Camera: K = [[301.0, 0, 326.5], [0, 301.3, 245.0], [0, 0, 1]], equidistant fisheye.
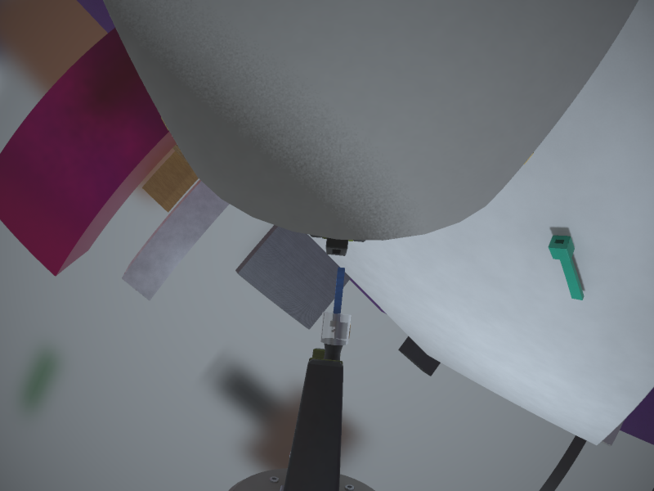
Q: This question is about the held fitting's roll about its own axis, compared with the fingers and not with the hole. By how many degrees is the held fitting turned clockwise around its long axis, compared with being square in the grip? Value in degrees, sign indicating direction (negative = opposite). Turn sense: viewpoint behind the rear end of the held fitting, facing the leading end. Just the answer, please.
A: 0
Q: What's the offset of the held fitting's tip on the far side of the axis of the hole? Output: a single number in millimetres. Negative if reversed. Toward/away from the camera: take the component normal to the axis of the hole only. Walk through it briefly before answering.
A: Leading end at (341, 269), hole at (336, 251)
Gap along the axis ≈ 7.0 mm
Pushed straight in, it lands at (342, 252)
Its miss has a component of 0.0 px nearer to the camera
Scale that way ≈ 0.45 px/mm
Offset = 0.0 / 0.45 = 0.0 mm
Final answer: 0.0
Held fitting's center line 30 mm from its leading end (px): (333, 341)
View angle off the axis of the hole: 79°
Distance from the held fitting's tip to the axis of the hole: 2.7 mm
